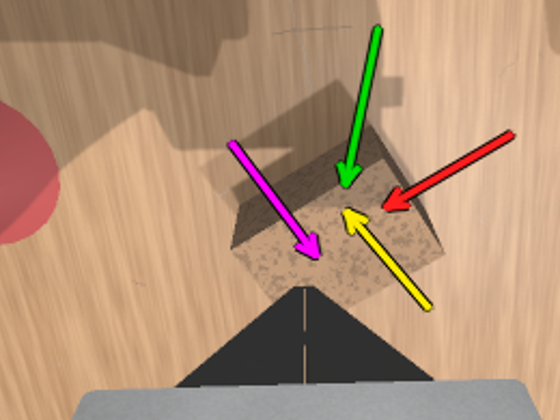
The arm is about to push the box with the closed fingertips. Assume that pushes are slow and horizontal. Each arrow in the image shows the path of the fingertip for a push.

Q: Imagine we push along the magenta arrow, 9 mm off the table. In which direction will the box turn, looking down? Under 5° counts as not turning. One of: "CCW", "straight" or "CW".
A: CCW
